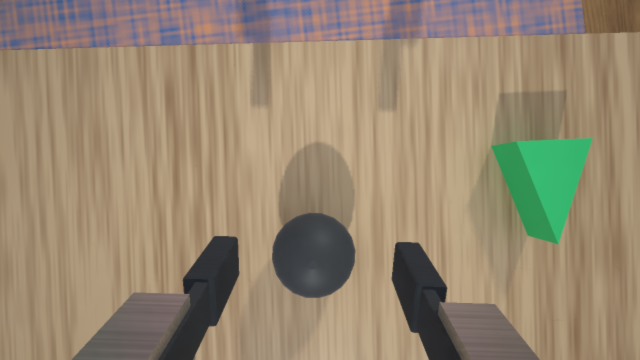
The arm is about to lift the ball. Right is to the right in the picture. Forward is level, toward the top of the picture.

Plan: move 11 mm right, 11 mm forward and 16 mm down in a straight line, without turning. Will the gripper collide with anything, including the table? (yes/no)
no
